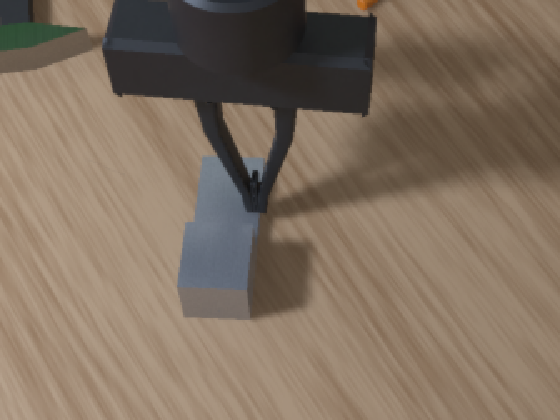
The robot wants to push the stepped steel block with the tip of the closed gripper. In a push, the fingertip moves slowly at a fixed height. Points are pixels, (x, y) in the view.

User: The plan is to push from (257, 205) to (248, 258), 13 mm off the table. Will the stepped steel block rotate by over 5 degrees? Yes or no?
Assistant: Yes
